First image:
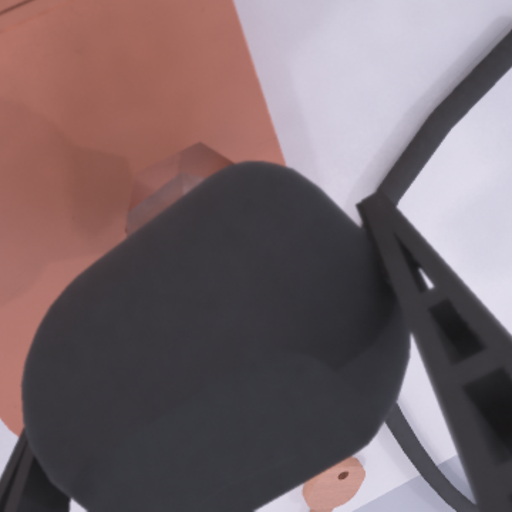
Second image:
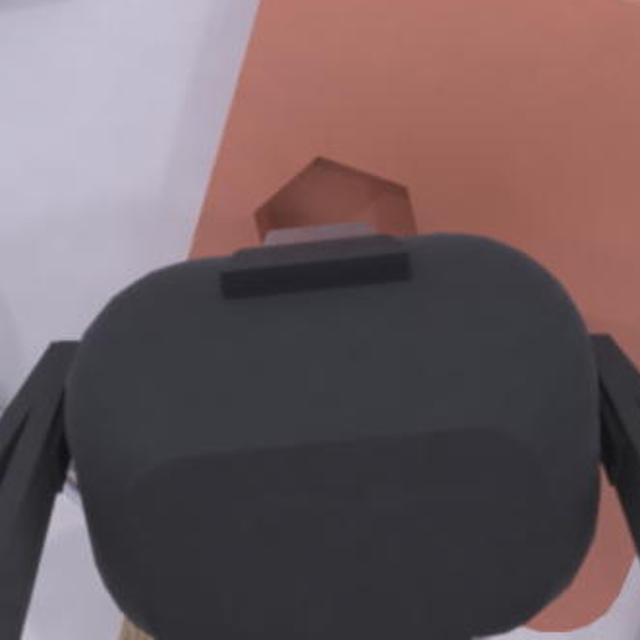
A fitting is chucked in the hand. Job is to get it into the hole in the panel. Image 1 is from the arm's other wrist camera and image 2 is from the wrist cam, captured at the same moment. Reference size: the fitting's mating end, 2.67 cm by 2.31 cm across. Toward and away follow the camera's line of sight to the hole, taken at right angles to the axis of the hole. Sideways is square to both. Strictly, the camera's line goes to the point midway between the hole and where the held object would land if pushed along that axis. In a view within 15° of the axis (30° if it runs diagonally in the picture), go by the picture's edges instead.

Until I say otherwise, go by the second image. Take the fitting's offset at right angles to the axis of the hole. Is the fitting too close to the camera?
No.

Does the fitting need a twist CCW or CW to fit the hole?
It needs a 22° twist CW.

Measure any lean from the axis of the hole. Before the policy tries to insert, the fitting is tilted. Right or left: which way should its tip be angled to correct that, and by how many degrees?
Right, 14 degrees

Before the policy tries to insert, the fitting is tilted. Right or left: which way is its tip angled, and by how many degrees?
Left, 14 degrees

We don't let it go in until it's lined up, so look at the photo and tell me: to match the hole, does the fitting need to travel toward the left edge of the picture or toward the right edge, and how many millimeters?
Toward the left edge, 1.6 mm

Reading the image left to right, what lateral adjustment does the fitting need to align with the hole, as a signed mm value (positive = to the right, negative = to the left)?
-1.6 mm
